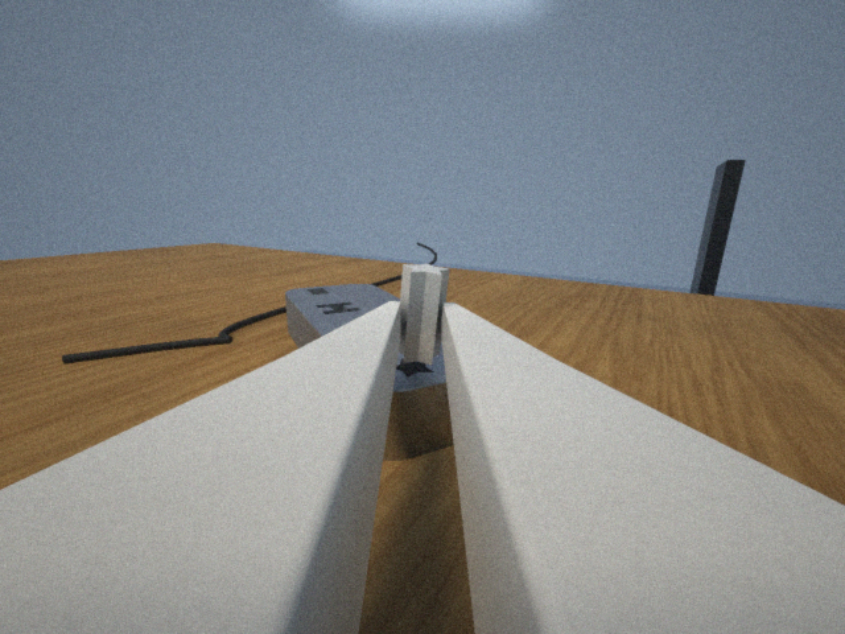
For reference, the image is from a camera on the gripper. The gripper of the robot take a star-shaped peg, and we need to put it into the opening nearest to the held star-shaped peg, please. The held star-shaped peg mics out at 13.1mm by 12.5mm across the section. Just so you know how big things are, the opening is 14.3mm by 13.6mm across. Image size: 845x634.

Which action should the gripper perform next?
Swing the star-shaped peg's tail end 4 deg to the left and 3 deg away from the viewer, pivoting on its tip. Roll it 28 deg anticlockwise, as seen from its tail end. Move the star-shaped peg 0.0017 m to the left and 0.0012 m away from the viewer. Then push it straight in.
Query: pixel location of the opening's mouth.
[411, 367]
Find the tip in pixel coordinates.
[417, 356]
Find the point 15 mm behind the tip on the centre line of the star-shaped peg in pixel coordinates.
[422, 308]
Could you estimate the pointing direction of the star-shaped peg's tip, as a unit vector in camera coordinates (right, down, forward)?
[-0.09, 0.94, 0.32]
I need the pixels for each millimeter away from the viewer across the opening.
1.3
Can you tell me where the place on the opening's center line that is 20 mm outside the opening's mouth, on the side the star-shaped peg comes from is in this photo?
[412, 302]
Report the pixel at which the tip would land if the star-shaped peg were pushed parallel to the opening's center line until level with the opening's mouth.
[417, 368]
